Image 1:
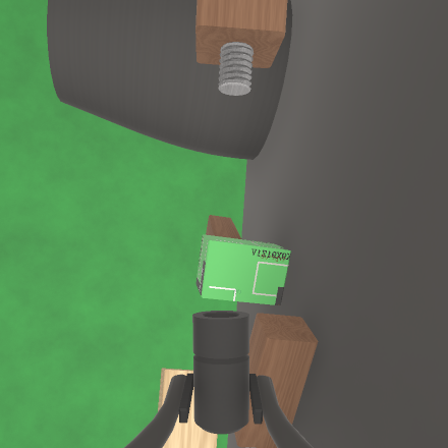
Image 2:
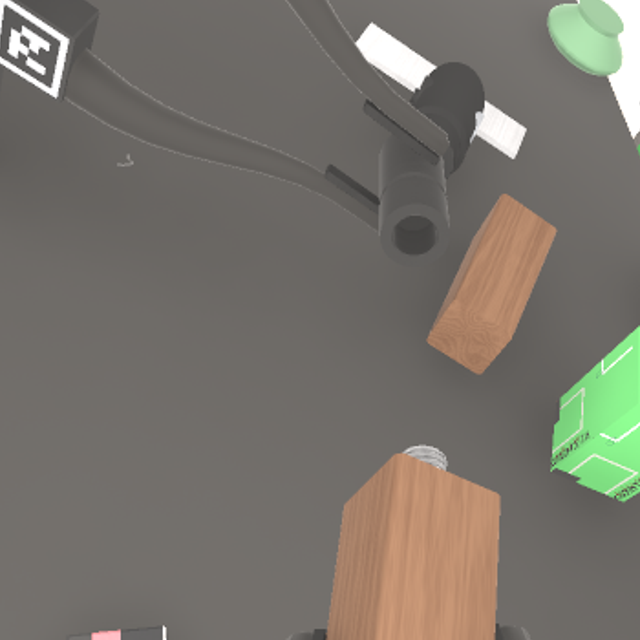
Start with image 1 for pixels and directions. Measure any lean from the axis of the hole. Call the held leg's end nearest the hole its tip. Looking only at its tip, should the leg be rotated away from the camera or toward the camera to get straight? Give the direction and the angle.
Toward the camera, 5°
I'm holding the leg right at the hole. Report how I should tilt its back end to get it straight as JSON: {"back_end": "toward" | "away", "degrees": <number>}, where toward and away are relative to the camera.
{"back_end": "away", "degrees": 5}
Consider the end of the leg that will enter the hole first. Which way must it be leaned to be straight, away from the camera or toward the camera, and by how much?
Toward the camera, 5°
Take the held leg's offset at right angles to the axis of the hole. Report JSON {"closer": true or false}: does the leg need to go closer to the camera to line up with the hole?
{"closer": true}
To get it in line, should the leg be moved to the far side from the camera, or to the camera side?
To the camera side, 2.5 mm.
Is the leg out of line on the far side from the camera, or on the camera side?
On the far side from the camera, 2.5 mm.
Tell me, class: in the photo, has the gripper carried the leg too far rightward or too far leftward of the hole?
It has carried it too far rightward.
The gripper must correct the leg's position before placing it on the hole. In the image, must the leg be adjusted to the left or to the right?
To the left
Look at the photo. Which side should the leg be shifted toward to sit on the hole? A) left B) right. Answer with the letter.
A
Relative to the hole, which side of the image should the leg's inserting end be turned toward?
Right
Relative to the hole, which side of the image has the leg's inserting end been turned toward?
Left
